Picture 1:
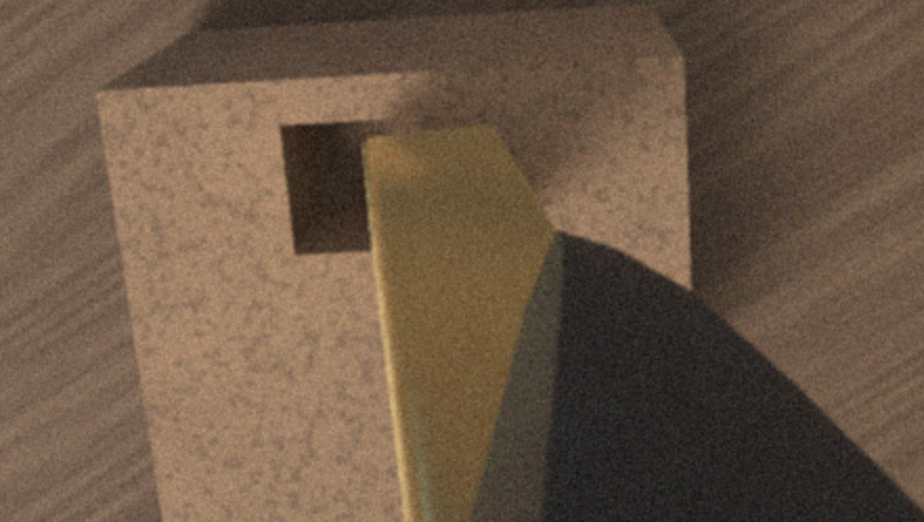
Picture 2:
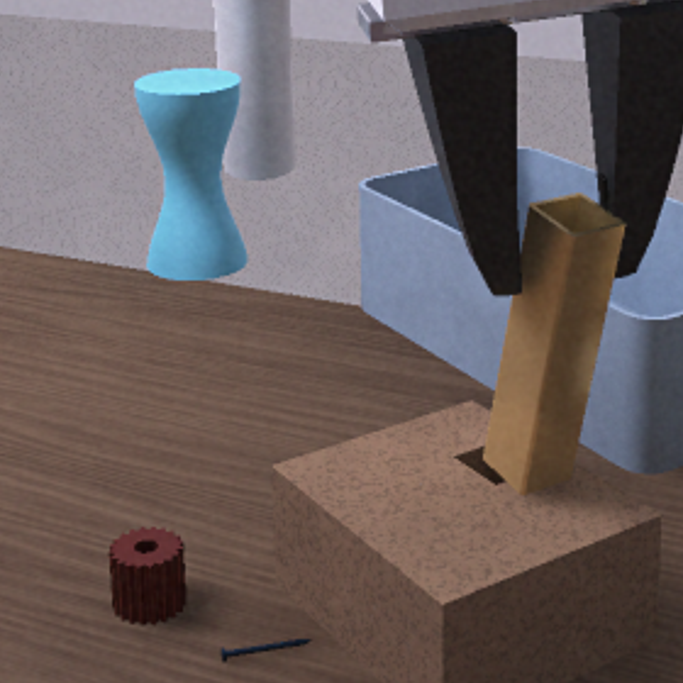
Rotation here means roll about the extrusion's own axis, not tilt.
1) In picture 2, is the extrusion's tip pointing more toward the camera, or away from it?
away
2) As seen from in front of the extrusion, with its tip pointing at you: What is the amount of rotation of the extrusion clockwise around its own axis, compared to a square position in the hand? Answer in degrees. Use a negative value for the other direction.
22
